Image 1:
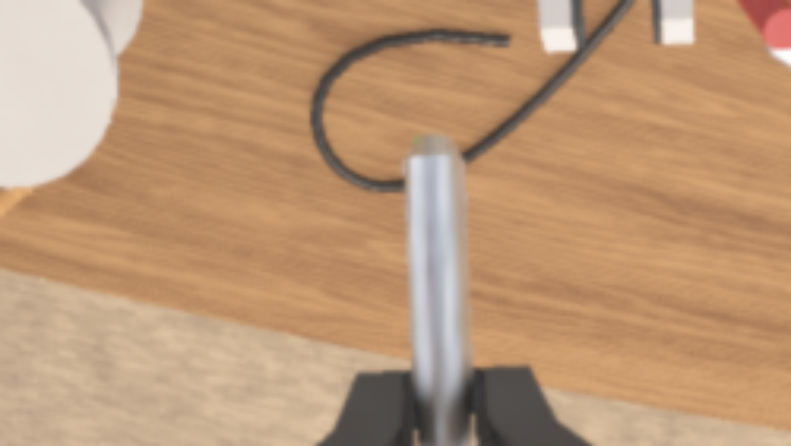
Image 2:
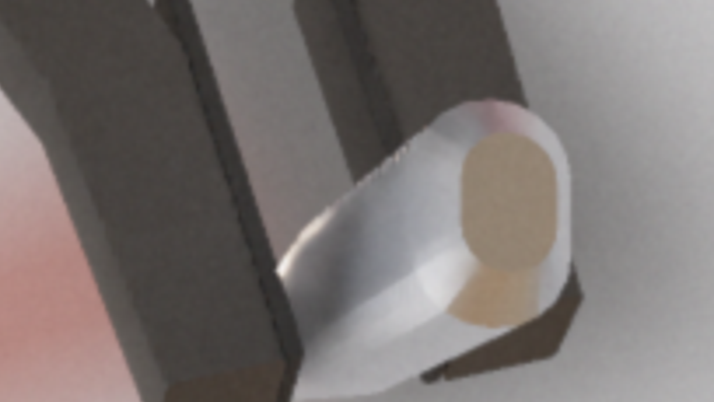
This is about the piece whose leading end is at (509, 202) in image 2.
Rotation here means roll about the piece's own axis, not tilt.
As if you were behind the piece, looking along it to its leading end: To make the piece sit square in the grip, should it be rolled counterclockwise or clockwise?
clockwise
